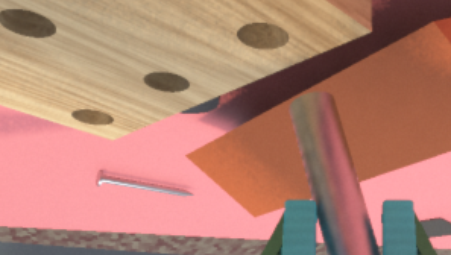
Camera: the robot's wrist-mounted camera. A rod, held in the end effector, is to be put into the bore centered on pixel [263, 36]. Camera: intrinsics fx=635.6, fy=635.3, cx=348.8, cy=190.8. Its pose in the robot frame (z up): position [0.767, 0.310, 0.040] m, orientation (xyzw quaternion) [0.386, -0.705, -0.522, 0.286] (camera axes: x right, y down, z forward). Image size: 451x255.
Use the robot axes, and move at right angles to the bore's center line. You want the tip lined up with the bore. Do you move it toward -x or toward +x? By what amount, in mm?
13 mm +x

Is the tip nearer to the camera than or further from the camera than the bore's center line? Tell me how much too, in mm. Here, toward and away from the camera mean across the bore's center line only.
9 mm further

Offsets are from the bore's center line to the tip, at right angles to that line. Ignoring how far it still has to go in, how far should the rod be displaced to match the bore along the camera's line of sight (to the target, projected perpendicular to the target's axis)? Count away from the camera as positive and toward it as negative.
-9 mm

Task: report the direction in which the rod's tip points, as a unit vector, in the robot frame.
[0.07, 0.26, -0.96]

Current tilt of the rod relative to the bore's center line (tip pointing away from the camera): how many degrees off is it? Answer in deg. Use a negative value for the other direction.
6

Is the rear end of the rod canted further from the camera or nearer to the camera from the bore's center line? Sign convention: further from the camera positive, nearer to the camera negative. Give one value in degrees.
-6

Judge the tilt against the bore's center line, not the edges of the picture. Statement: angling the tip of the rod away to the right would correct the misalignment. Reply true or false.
true

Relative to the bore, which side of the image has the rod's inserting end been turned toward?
Left

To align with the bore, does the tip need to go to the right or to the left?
Left
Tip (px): (311, 104)
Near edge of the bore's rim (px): (262, 22)
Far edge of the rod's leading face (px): (311, 116)
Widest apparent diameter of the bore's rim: 52 px
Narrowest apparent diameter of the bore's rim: 27 px
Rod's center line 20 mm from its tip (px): (335, 188)
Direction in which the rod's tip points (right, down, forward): [-0.26, -0.90, 0.36]
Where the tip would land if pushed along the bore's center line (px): (312, 59)
